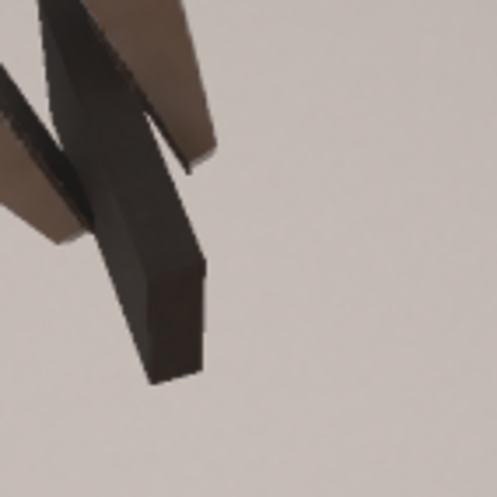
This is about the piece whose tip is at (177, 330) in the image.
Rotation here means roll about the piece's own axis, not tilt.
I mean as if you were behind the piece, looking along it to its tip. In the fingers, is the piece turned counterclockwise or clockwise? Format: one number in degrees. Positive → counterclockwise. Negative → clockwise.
25

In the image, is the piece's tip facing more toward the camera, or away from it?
Toward

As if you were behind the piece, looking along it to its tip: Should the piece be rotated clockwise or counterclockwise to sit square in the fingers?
Clockwise

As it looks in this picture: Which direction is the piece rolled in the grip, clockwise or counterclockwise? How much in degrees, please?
25° clockwise
